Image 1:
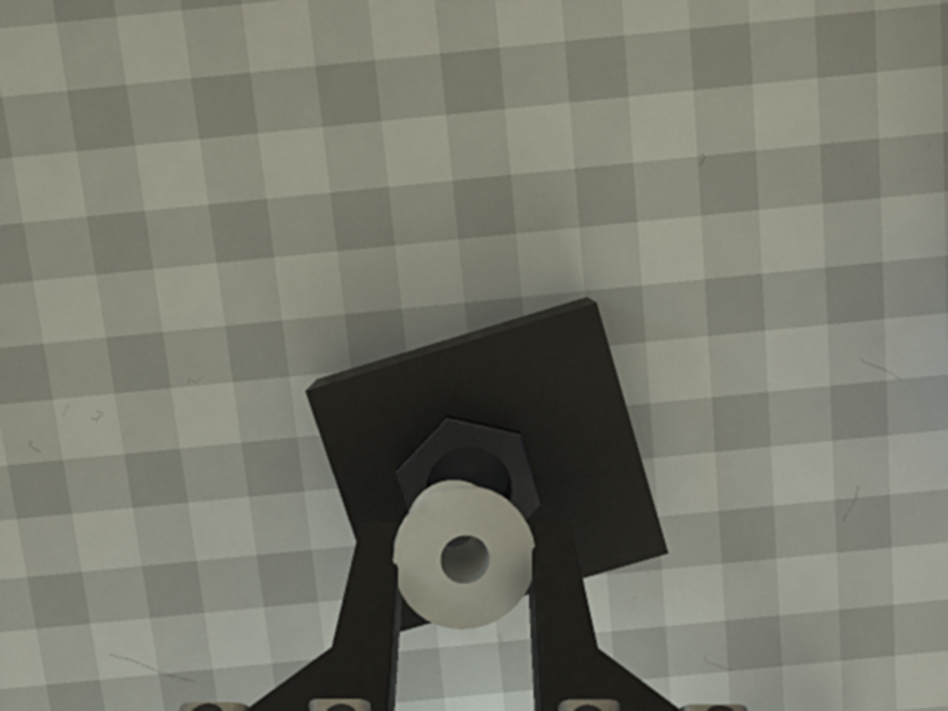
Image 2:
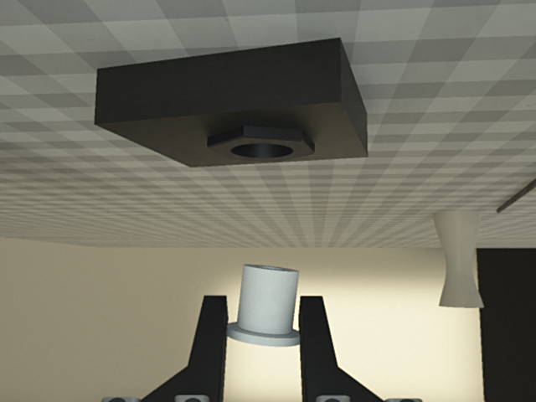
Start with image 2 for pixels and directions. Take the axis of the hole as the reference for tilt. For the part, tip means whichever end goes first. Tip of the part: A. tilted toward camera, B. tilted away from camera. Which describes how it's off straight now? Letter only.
A
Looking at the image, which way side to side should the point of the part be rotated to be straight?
Left
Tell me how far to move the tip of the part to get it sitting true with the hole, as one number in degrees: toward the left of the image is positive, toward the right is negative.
6°
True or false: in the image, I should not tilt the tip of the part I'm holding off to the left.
False
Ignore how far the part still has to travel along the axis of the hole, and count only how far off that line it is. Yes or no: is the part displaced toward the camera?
No
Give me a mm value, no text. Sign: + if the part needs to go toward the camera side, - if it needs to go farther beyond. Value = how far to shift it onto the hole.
3
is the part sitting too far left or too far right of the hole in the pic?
too far right
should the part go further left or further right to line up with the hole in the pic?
further left
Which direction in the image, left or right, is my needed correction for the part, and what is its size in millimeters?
Left, 3 mm
